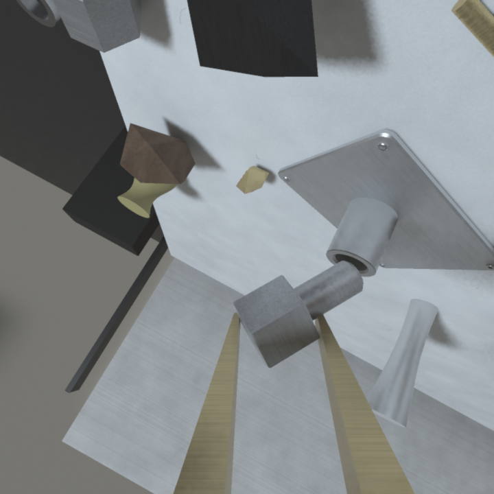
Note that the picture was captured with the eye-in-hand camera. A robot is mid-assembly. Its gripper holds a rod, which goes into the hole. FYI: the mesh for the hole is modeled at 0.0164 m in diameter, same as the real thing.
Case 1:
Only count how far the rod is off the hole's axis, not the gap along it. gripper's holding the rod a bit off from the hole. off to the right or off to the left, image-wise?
to the right
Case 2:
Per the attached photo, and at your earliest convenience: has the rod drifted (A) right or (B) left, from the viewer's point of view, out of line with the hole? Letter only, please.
A
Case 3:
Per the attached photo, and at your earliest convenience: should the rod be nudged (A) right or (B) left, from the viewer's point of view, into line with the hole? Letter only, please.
B
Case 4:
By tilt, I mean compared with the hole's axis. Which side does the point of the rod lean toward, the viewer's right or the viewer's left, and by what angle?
The viewer's right, 33°
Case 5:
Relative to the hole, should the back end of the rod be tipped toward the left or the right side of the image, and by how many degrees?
Toward the right side, 33 degrees
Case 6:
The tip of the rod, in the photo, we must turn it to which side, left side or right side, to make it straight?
left
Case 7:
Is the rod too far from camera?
No
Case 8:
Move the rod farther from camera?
Yes
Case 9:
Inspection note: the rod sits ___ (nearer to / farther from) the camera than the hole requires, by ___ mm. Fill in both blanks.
Nearer to, 32.2 mm
